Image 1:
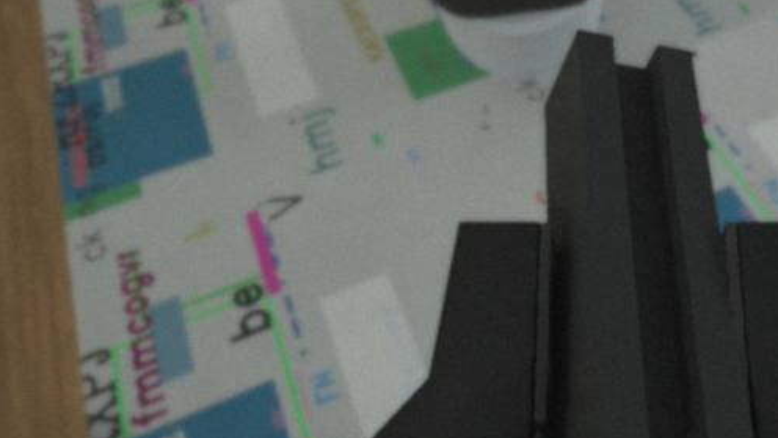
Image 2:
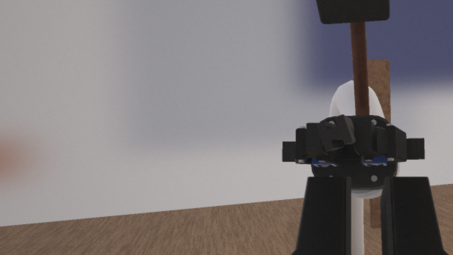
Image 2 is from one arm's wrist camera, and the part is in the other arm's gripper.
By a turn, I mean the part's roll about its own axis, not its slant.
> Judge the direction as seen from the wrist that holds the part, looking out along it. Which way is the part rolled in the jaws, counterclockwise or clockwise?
clockwise
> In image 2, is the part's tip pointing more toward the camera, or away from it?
toward
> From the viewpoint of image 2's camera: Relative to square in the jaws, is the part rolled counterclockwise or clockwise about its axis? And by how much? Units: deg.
counterclockwise, 18 deg
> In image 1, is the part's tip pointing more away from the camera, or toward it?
away
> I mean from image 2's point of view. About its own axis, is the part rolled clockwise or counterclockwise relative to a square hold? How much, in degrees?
counterclockwise, 18 deg
